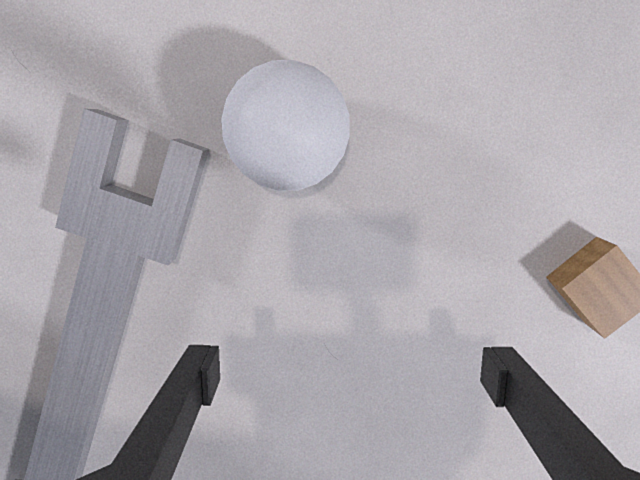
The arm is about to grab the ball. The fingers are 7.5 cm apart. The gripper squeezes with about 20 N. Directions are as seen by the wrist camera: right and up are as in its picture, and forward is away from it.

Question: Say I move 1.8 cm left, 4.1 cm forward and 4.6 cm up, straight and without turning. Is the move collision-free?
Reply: Yes.

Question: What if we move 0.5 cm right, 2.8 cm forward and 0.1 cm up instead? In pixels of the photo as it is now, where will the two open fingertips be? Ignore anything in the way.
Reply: [251, 339] and [470, 340]

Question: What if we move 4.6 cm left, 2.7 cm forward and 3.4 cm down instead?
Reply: [99, 442] and [319, 443]

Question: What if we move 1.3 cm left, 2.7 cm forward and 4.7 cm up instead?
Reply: [198, 206] and [418, 207]

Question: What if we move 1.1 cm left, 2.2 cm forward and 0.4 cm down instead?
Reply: [200, 358] and [426, 359]

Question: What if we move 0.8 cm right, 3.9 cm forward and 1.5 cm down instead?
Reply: [262, 376] and [468, 377]

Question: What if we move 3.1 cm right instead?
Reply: [326, 362] and [586, 363]

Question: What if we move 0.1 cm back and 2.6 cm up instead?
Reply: [219, 271] and [481, 273]
